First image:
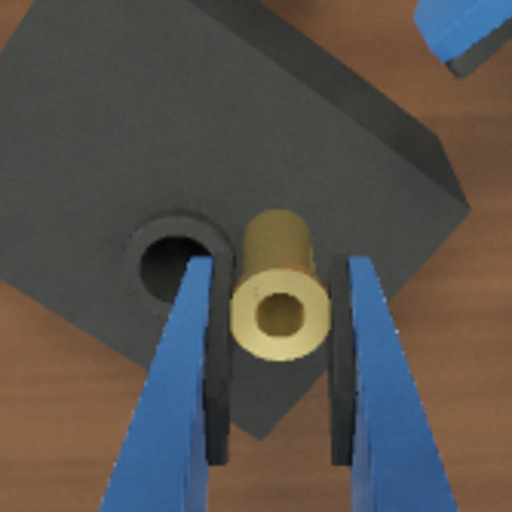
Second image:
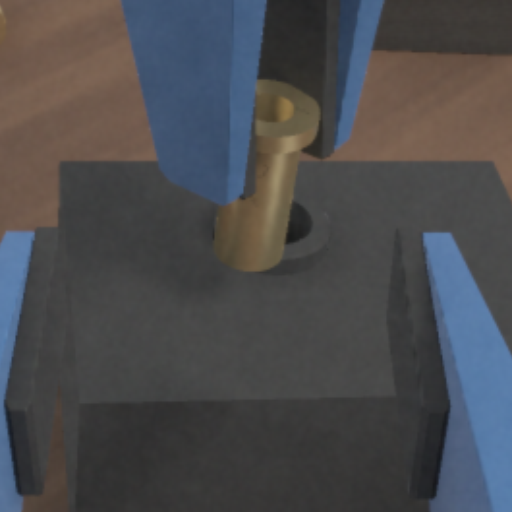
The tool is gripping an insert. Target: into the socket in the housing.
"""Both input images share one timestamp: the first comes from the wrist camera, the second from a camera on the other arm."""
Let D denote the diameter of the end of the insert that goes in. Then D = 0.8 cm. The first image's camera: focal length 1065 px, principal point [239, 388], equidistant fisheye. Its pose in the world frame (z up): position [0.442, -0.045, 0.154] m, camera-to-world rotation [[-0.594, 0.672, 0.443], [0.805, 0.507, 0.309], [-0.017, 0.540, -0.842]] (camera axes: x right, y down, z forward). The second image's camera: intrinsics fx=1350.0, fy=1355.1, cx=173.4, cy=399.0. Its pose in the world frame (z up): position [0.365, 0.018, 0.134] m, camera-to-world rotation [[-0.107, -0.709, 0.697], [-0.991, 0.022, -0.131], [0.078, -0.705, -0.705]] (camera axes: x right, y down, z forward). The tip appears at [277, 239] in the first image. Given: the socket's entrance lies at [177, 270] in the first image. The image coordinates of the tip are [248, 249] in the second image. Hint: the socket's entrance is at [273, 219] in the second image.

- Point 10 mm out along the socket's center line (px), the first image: [172, 308]
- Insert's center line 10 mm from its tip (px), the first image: [279, 277]
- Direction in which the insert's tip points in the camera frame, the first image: [0.02, -0.54, 0.84]
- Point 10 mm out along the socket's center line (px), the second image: [284, 152]
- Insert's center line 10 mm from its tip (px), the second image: [258, 176]
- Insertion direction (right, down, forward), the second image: [-0.08, 0.71, 0.70]
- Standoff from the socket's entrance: 6 mm
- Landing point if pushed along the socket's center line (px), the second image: [242, 289]
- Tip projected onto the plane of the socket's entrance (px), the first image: [276, 219]

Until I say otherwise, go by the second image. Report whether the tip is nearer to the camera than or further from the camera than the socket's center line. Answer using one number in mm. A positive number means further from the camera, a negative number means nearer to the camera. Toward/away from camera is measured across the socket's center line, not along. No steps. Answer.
-14

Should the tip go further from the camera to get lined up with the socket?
Yes

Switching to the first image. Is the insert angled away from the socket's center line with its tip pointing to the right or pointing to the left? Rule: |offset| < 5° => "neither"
neither

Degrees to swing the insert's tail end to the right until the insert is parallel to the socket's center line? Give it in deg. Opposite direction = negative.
0
